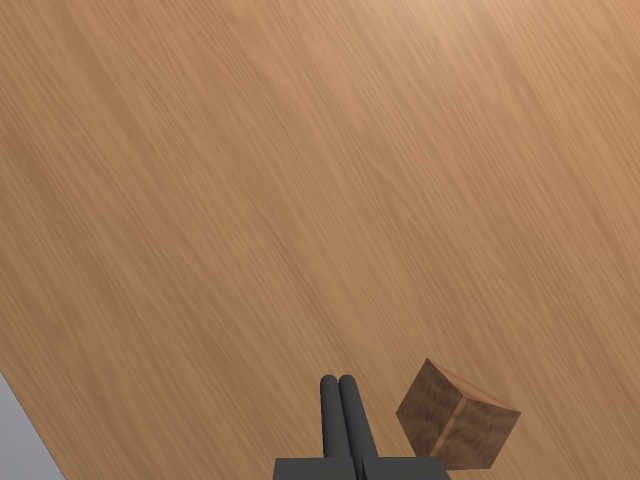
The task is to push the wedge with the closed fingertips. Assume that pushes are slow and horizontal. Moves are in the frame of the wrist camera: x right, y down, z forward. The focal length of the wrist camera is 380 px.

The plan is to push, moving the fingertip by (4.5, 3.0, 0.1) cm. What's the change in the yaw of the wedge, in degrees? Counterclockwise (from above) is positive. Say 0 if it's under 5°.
33

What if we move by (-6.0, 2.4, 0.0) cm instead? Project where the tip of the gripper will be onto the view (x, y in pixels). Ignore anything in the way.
(183, 447)
